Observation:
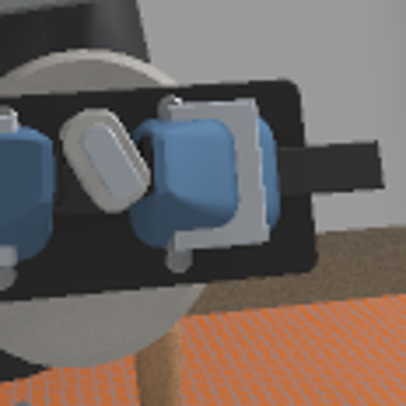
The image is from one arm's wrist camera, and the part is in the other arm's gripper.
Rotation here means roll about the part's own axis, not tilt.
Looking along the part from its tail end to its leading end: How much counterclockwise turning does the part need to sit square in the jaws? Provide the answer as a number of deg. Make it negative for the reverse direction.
+30.1
